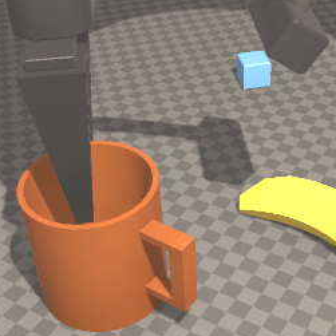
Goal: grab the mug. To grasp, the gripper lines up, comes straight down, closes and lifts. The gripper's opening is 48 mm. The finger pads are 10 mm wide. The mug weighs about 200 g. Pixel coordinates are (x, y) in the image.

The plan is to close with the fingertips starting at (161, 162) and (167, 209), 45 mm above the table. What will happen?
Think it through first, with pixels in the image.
Way in: a finger hits the mug at (155, 167).
Answer: A finger hits the mug on the way in.
